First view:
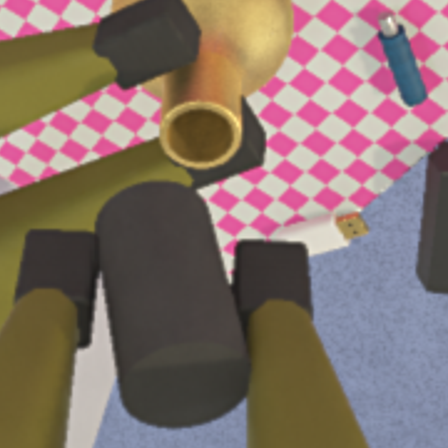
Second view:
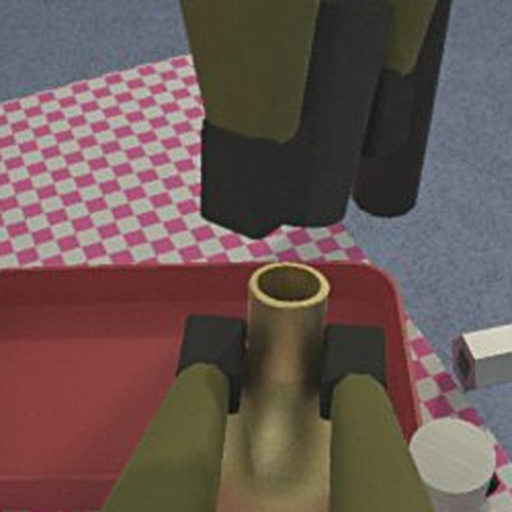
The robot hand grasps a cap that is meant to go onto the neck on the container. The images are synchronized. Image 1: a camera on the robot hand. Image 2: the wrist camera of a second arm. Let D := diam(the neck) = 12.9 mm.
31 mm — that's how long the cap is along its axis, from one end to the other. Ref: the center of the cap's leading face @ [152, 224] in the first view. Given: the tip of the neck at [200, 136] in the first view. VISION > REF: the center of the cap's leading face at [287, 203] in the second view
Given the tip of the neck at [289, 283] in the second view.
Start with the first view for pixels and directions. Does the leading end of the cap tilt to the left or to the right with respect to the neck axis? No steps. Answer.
left
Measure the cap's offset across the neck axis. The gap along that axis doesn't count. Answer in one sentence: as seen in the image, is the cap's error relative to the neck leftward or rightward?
Its error is leftward.
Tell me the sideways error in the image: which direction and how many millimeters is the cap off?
Left, 6.6 mm
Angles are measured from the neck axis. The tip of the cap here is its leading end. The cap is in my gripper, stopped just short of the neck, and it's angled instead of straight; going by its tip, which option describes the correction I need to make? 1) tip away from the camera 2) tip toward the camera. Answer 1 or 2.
1
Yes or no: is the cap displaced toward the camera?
No
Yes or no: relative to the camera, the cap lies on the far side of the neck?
Yes
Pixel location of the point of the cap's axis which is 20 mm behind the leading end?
[173, 324]
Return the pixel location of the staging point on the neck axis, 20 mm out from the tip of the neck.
[198, 217]
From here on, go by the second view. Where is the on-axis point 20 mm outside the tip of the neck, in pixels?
[297, 173]
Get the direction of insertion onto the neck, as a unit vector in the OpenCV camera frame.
[-0.07, 0.77, 0.64]
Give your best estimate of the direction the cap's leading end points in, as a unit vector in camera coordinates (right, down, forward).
[-0.20, 0.83, 0.52]
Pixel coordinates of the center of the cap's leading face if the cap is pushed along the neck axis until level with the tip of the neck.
[279, 308]
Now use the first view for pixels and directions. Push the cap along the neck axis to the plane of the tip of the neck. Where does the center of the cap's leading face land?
[157, 148]
